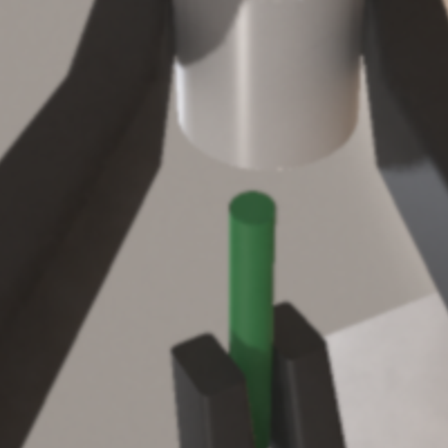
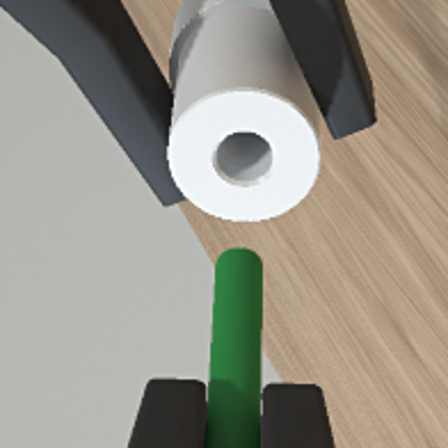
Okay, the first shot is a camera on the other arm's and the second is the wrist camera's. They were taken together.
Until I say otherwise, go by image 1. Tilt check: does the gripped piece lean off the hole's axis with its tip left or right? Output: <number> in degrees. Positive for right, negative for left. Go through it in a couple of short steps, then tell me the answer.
Tip at (252, 205)
30 mm back along its center line: (250, 347)
If it were straight, that would be at (254, 352)
The difference has a component of 3.3 px left
At about 6.56 px/mm, that's 3.3 / 6.56 = 0.5 mm
Its back end leans asin(0.5 / 30) = 1° that way, so its tip points right
So: 1
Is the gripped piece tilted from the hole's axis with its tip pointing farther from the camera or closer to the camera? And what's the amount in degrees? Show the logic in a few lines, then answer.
Tip at (252, 205)
30 mm back along its center line: (250, 347)
If it were straight, that would be at (254, 352)
The difference has a component of 5.1 px farther from the camera
At about 5.28 px/mm, that's 5.1 / 5.28 = 1.0 mm
Its back end leans asin(1.0 / 30) = 2° that way, so its tip points closer to the camera
So: 2 deg closer
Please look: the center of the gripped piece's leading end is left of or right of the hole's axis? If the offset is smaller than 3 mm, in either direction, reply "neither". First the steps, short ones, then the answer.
Tip at (252, 205), hole at (268, 112)
Gap along the axis ≈ 19.6 mm
Pushed straight in, it lands at (251, 93)
Its miss has a component of 17.3 px left
Scale that way ≈ 7.83 px/mm
Offset = 17.3 / 7.83 = 2.2 mm
So: neither
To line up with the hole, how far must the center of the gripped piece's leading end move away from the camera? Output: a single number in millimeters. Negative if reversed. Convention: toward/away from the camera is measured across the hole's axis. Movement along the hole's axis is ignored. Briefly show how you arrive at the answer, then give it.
Image 1: tip at (252, 205), hole at (268, 112)
Image 2: tip at (239, 264), hole at (244, 158)
Let g be the gap along the axis, d the offset away from image 1's camera, and s the offset to the right in image 1
s ≈ -2.2 mm
In image 1 it looks 12.9 mm out along the axis: 0.78 g - 0.62 d - 0.01 s = 12.9
In image 2 it looks 14.3 mm out along the axis: 0.53 g + 0.76 d - 0.38 s = 14.3
Solving: g = 19.7 mm, d = 4.0 mm
So: -4.0
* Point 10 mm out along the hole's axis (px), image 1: (268, 172)
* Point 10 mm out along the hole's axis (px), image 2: (243, 197)
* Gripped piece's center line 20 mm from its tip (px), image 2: (235, 365)
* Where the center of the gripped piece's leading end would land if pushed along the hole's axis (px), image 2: (242, 185)
